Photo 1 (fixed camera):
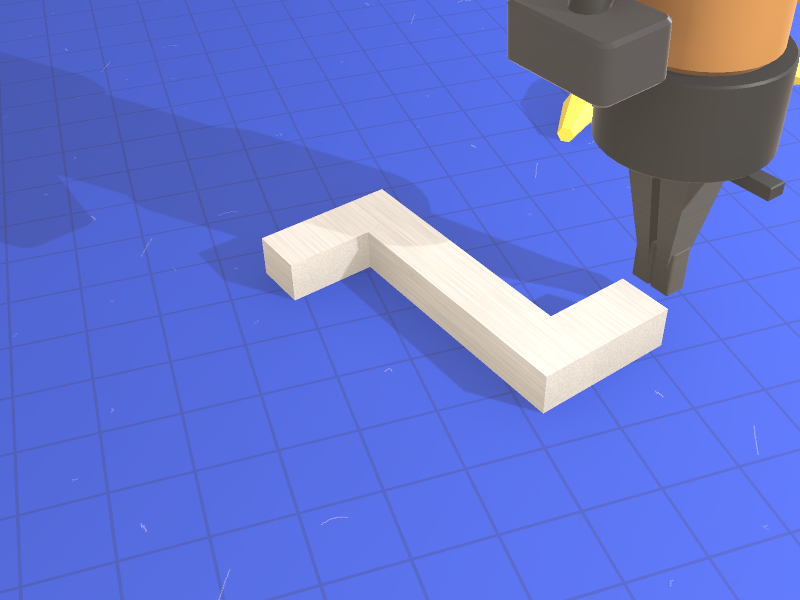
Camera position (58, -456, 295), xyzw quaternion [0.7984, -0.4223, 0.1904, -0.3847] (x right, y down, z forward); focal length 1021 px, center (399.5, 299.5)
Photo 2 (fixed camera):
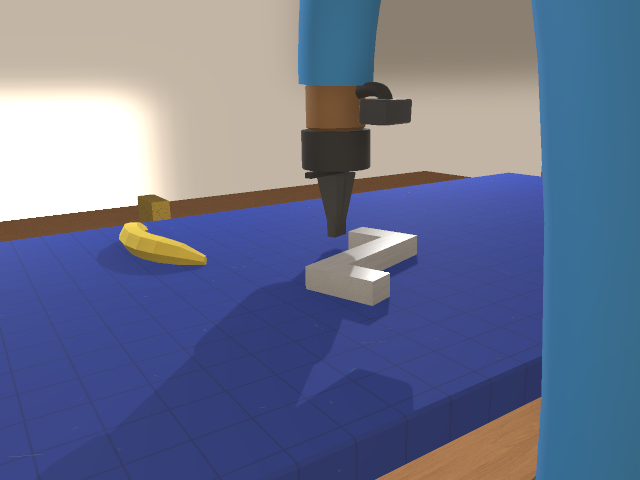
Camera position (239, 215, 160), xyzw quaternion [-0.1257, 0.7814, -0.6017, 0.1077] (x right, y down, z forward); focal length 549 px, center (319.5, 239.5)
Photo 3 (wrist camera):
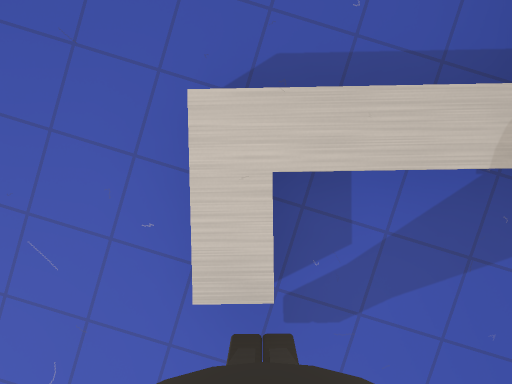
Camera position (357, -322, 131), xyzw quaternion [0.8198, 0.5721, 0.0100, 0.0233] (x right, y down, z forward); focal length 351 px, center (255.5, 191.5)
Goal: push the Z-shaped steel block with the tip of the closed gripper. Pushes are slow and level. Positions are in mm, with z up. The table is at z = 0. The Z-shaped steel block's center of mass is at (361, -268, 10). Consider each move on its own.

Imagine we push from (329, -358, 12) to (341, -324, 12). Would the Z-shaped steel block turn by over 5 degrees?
No

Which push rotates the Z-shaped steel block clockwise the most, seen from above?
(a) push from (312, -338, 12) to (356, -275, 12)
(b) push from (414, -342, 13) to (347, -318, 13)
(b)

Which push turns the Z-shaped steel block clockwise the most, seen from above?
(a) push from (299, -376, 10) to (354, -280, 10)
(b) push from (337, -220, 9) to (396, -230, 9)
(b)

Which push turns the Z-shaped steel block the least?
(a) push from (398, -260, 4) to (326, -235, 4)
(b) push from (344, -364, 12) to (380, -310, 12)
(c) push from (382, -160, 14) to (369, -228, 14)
(c)

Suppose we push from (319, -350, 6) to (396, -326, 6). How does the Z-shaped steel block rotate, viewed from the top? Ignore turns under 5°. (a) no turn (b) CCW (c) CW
b

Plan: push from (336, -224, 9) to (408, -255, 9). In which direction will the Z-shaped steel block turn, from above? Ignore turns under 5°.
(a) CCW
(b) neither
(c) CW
c

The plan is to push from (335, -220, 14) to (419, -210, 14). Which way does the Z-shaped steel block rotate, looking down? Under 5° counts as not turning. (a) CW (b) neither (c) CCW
a

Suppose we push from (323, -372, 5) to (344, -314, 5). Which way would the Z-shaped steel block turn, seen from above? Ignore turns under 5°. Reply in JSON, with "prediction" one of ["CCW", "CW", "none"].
{"prediction": "none"}

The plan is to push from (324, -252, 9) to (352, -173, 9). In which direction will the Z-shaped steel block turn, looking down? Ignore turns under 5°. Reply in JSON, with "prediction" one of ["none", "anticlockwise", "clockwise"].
{"prediction": "clockwise"}

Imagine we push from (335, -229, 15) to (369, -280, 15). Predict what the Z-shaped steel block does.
It slides along with almost no turn.

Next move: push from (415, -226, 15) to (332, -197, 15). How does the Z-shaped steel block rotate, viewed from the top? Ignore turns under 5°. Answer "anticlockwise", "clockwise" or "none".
anticlockwise
